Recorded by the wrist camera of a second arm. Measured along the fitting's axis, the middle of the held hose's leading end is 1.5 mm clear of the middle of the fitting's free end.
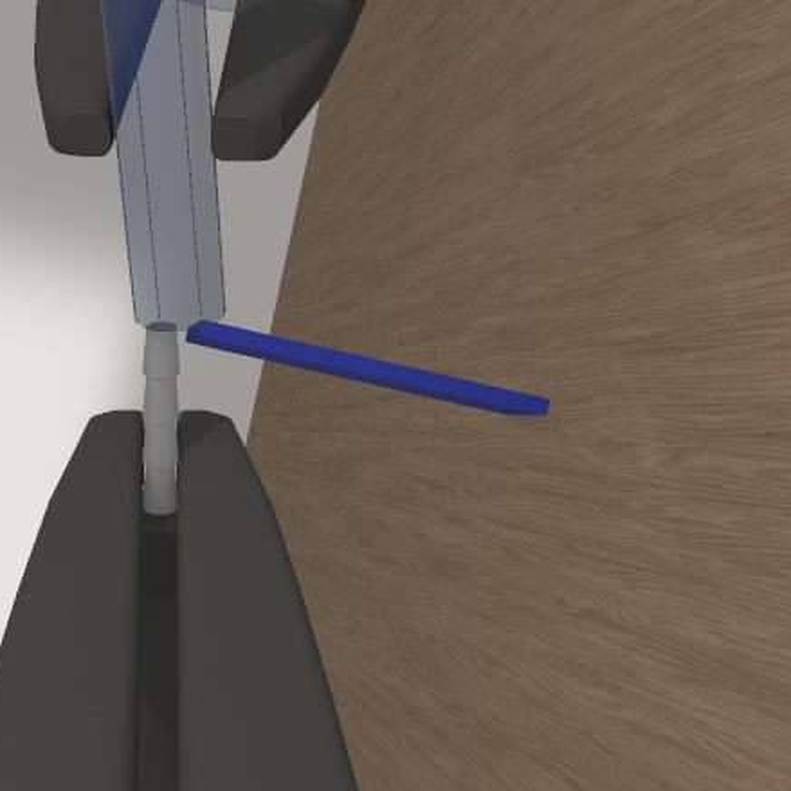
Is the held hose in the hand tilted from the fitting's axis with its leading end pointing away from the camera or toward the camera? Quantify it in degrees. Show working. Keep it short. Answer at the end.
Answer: Leading end at (180, 315)
30 mm back along its center line: (155, 32)
If it were straight, that would be at (184, 30)
The difference has a component of 0.5 px toward the camera
At about 1.05 px/mm, that's 0.5 / 1.05 = 0.5 mm
Its tail end leans asin(0.5 / 30) = 1° that way, so its leading end points away from the camera
=> 1° away

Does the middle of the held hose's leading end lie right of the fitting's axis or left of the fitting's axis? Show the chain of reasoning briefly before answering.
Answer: Leading end at (180, 315), fitting at (161, 326)
Gap along the axis ≈ 1.5 mm
Pushed straight on, it lands at (180, 328)
Its miss has a component of 18.5 px right
Scale that way ≈ 8.93 px/mm
Offset = 18.5 / 8.93 = 2.1 mm
=> right

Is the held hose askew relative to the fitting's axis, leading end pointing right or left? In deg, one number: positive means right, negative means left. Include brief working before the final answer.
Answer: Leading end at (180, 315)
30 mm back along its center line: (155, 32)
If it were straight, that would be at (184, 30)
The difference has a component of 28.8 px left
At about 10.06 px/mm, that's 28.8 / 10.06 = 2.9 mm
Its tail end leans asin(2.9 / 30) = 6° that way, so its leading end points right
=> +6

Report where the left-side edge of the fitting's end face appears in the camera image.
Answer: (146, 326)

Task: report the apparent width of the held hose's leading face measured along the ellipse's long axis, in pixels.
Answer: 91

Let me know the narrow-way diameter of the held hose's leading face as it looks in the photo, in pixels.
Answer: 32

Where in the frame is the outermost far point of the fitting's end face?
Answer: (161, 321)

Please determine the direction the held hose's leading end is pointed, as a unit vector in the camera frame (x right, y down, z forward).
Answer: [0.09, 0.89, 0.44]

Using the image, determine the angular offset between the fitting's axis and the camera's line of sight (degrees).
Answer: 70

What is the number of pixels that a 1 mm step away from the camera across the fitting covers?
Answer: 3.1

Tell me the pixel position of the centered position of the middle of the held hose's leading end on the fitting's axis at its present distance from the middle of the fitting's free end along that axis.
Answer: (161, 314)

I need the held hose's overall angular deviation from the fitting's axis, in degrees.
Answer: 6
